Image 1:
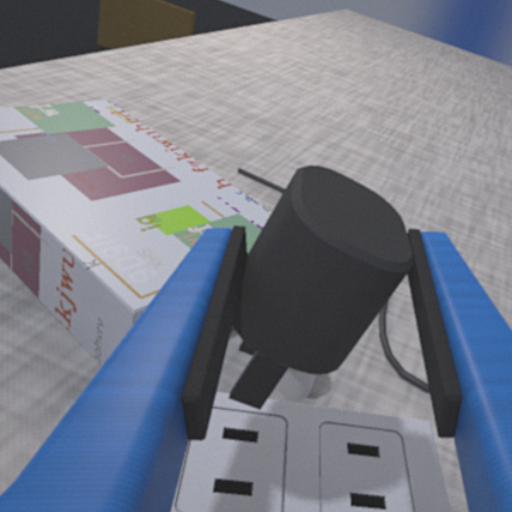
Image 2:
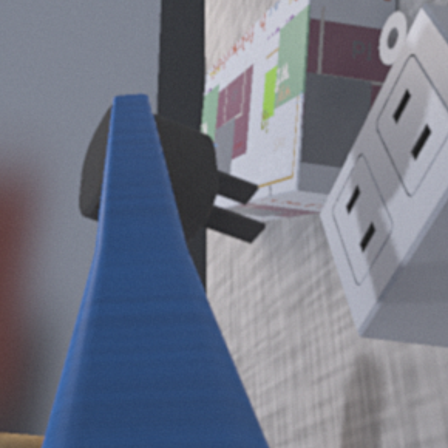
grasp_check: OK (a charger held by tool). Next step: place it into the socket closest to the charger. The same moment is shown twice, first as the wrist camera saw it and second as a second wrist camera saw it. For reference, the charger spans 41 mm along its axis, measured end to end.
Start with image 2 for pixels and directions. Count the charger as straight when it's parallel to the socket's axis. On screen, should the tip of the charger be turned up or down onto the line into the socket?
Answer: up

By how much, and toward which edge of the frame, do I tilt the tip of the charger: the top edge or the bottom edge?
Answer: 12° toward the top edge

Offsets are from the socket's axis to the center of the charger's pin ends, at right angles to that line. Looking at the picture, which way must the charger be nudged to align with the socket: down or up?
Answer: Up

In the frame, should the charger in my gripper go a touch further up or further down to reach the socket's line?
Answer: up

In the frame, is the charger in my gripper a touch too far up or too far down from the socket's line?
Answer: down

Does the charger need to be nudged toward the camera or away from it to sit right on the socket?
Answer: Toward it

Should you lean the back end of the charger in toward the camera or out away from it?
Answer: away

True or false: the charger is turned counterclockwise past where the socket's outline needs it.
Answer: False

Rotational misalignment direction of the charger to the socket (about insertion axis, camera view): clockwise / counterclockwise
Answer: clockwise
